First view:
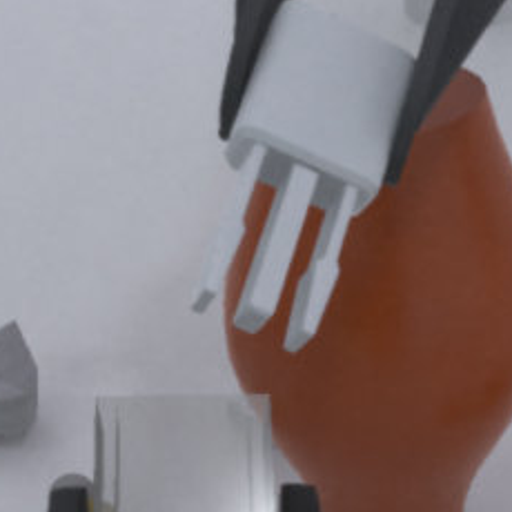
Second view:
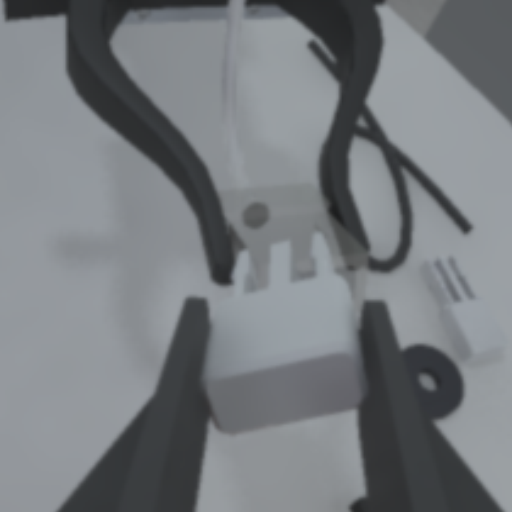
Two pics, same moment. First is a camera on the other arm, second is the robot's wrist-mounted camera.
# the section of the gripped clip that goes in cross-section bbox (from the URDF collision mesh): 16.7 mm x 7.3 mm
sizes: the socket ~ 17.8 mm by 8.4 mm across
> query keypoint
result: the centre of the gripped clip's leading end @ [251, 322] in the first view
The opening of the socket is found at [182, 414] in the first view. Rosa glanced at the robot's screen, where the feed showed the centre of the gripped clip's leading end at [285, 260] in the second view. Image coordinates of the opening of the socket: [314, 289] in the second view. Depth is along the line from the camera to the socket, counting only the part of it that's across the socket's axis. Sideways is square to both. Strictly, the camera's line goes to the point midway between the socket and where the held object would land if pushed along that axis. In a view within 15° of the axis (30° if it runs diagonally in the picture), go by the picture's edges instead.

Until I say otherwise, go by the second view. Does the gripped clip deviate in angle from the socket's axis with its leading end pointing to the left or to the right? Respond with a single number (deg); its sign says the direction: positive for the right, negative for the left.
13
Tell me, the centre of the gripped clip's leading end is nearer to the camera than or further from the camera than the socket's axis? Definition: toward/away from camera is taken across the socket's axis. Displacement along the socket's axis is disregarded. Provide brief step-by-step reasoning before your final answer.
The second view: leading end at [285, 260], socket at [314, 289]
The first view: leading end at [251, 322], socket at [182, 414]
Let g be the gap along the axis, d the offset away from the second view's camera, and s the offset to the right in the second view
s ≈ -0.9 mm
In the second view it looks -7.2 mm out along the axis: 0.56 g + 0.83 d = -7.2
In the first view it looks 11.8 mm out along the axis: 0.92 g - 0.32 d + 0.23 s = 11.8
Solving: g = 8.1 mm, d = -14.2 mm
=> nearer
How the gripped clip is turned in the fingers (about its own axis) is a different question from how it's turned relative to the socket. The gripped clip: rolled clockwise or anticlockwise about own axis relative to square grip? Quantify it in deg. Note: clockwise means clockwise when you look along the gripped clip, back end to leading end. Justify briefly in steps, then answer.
Across its leading end, its midline runs from [244, 269] to [326, 250]
Square in the fingers, that would run from [243, 259] to [327, 260]
So it's rolled about 15° anticlockwise
=> anticlockwise, 15°
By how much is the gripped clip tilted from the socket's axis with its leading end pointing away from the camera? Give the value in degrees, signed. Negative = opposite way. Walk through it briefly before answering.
Leading end at [285, 260]
30 mm back along its center line: [284, 337]
If it were straight, that would be at [350, 344]
The difference has a component of 38.0 px nearer to the camera
At about 5.52 px/mm, that's 38.0 / 5.52 = 6.9 mm
Its back end leans asin(6.9 / 30) = 13° that way, so its leading end points further from the camera
=> 13
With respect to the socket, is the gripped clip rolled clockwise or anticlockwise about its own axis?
anticlockwise
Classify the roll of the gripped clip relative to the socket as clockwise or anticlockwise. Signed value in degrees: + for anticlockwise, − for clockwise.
15
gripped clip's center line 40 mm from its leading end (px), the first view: [333, 72]
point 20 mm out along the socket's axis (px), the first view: [181, 286]
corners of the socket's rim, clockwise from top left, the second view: [271, 275], [357, 265], [354, 302], [270, 313]
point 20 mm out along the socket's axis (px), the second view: [353, 339]
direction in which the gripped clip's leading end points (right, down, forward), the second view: [0.00, -0.44, 0.90]
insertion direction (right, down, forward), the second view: [-0.32, -0.47, 0.82]
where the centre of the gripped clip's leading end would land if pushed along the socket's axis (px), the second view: [272, 242]
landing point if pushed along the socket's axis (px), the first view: [253, 379]
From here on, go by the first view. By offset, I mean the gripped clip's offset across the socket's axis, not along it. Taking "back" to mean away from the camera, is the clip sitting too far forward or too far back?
too far forward
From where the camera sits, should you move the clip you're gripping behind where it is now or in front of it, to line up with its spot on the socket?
Behind
